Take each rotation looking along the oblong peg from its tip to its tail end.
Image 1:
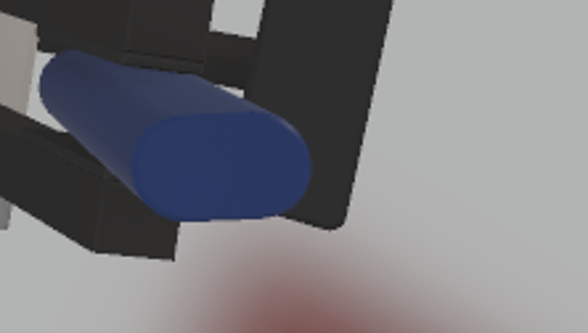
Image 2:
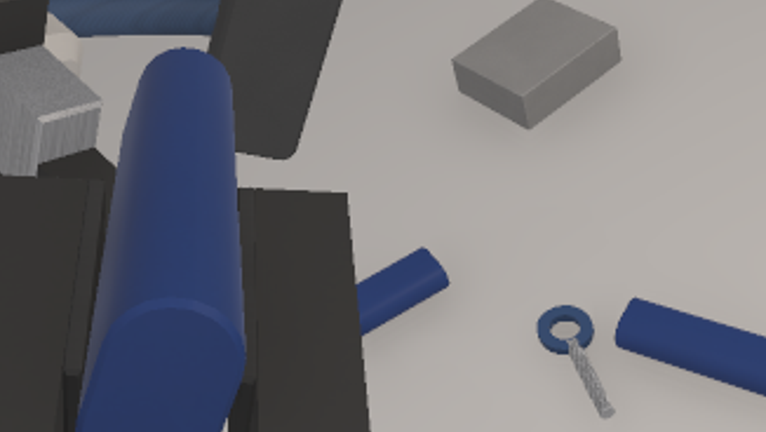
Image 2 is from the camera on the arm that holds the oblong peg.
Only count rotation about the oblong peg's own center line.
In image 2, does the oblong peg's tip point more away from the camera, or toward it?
Away

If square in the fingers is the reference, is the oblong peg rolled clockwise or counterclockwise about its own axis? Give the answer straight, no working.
Counterclockwise
